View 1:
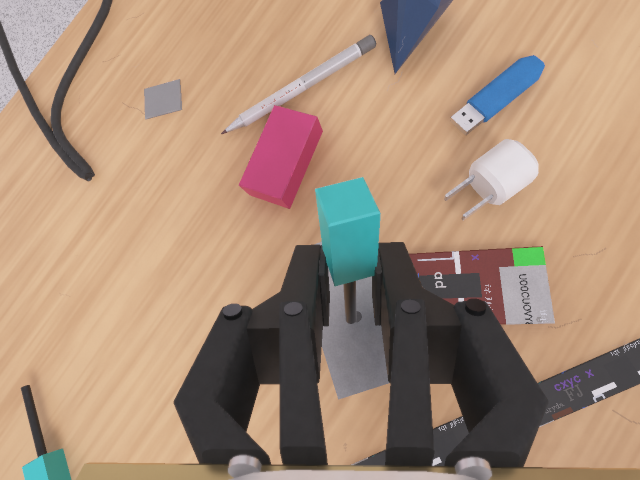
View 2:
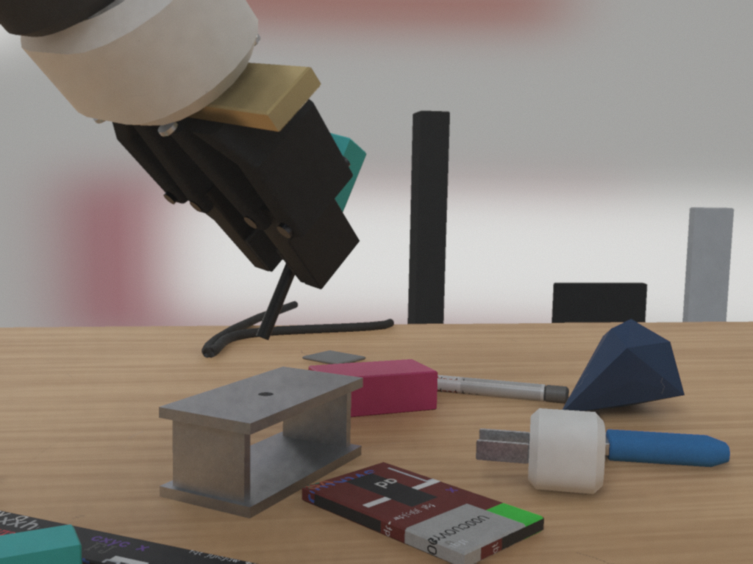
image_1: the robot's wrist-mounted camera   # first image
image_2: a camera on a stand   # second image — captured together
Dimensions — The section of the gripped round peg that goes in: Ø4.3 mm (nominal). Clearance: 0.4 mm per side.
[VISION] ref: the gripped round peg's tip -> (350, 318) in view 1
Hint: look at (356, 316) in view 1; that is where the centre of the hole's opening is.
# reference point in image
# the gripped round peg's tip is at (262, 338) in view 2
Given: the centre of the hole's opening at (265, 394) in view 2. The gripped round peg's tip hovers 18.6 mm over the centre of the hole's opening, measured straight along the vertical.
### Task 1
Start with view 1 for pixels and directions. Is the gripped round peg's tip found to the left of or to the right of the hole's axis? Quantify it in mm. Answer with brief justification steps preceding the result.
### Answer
Leading end at (350, 318), hole at (356, 316)
Gap along the axis ≈ 18.6 mm
Pushed straight in, it lands at (356, 320)
Its miss has a component of 0.2 px to the right
Scale that way ≈ 2.31 px/mm
Offset = 0.2 / 2.31 = 0.1 mm
So: 0.1 mm right
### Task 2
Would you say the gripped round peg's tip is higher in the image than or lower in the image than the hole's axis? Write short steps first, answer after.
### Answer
Leading end at (350, 318), hole at (356, 316)
Gap along the axis ≈ 18.6 mm
Pushed straight in, it lands at (356, 320)
Its miss has a component of 3.9 px toward the bottom of the picture
Scale that way ≈ 2.36 px/mm
Offset = 3.9 / 2.36 = 1.7 mm
So: lower
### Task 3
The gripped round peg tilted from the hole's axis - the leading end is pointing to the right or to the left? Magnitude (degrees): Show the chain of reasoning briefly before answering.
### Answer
Leading end at (350, 318)
50 mm back along its center line: (348, 243)
If it were straight, that would be at (327, 311)
The difference has a component of 19.6 px to the right
At about 3.61 px/mm, that's 19.6 / 3.61 = 5.4 mm
Its rear end leans asin(5.4 / 50) = 6° that way, so its leading end points to the left
So: 6 degrees left
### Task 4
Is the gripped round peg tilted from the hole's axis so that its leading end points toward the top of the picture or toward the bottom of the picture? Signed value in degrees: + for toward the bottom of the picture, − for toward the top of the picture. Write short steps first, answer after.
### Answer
Leading end at (350, 318)
50 mm back along its center line: (348, 243)
If it were straight, that would be at (327, 311)
The difference has a component of 69.4 px toward the top of the picture
At about 3.63 px/mm, that's 69.4 / 3.63 = 19.1 mm
Its rear end leans asin(19.1 / 50) = 22° that way, so its leading end points toward the bottom of the picture
So: +22
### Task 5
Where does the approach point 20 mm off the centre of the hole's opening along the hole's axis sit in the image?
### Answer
(350, 314)
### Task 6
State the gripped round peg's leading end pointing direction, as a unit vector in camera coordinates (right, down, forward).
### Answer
[0.08, 0.59, 0.81]
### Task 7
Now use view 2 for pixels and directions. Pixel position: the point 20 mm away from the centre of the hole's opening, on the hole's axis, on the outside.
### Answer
(266, 333)
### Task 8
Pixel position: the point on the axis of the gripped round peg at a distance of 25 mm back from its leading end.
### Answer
(291, 265)
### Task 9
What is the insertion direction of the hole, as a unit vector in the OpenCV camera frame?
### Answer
[-0.02, 0.99, 0.12]
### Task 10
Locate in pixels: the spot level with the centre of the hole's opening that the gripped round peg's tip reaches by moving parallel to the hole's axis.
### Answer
(262, 395)
